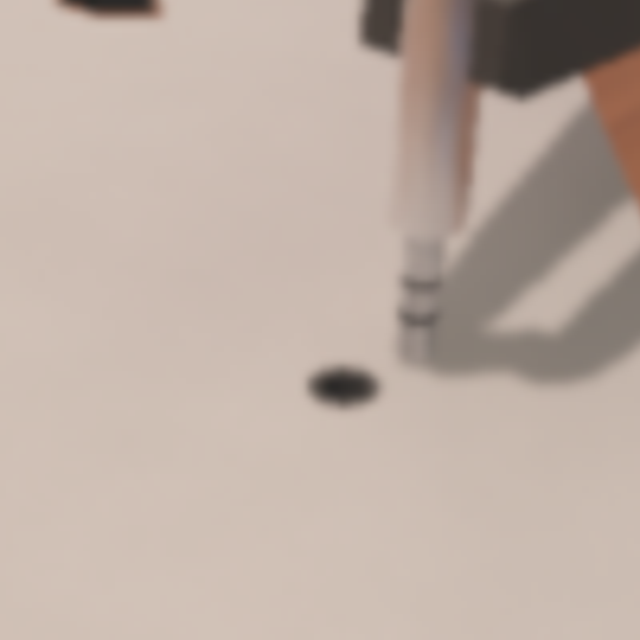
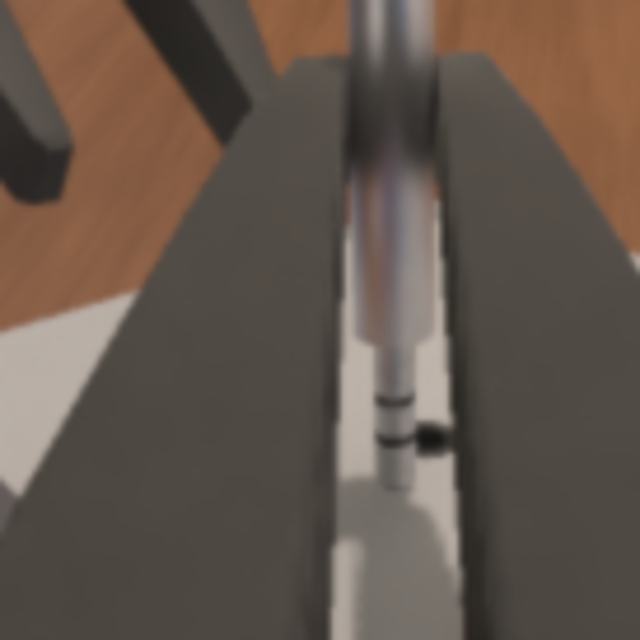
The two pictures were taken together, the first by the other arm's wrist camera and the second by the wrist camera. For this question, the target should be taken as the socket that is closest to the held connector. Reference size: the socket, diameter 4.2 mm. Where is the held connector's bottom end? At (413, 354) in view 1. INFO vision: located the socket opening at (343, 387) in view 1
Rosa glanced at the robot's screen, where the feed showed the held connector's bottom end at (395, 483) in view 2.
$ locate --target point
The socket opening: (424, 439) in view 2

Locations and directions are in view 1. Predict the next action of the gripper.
Tilt the held connector's tail end 2 deg left, pivoting on its tip. Shift the held connector 5.9 mm left and 5.2 mm towards the camera. Then push it straight in.
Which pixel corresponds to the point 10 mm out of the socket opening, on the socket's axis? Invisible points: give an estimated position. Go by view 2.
(428, 334)
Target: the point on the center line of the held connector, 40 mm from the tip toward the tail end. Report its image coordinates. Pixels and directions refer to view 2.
(390, 28)
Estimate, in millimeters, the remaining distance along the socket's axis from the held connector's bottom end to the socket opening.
0.2 mm
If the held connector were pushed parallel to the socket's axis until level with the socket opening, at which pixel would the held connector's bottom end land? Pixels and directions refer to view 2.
(395, 485)
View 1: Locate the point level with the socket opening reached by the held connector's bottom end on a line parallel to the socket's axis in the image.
(413, 356)
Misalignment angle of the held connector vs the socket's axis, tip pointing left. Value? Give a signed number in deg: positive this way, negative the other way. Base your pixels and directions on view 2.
-3
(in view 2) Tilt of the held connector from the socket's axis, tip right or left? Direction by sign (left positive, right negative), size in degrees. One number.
-3
